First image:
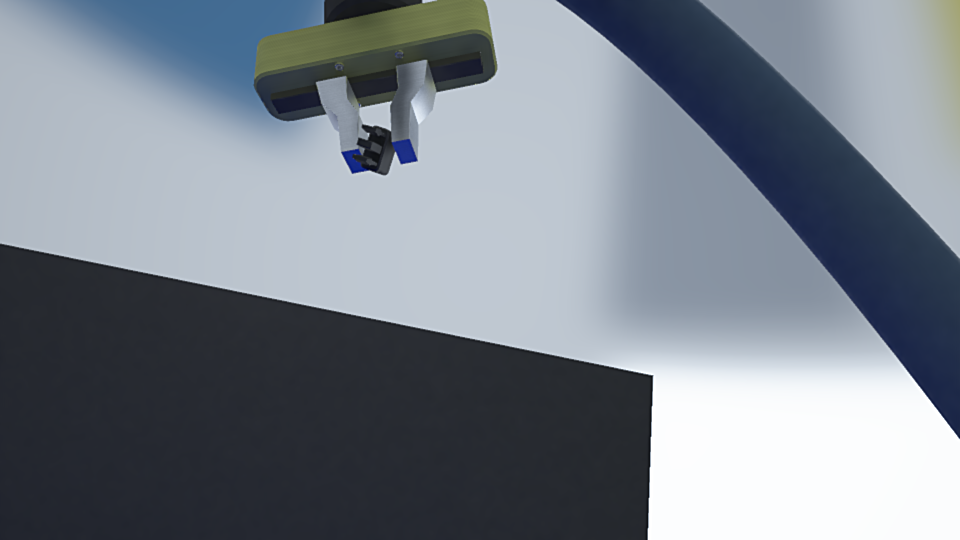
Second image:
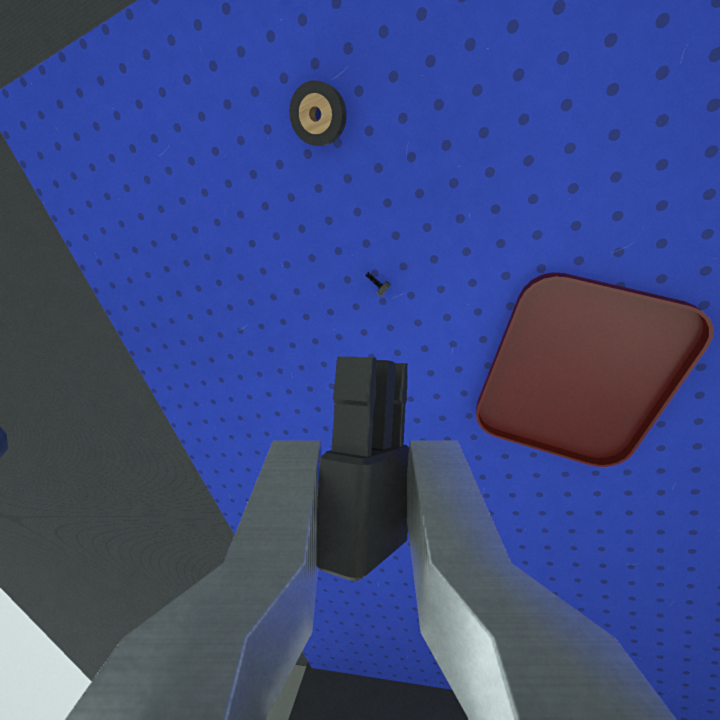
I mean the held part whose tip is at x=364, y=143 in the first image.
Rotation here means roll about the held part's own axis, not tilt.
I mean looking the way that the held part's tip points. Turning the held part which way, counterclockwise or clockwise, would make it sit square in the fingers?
Clockwise
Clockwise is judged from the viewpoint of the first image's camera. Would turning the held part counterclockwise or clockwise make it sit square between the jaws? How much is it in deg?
28° counterclockwise
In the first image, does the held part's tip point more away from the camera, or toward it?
Toward
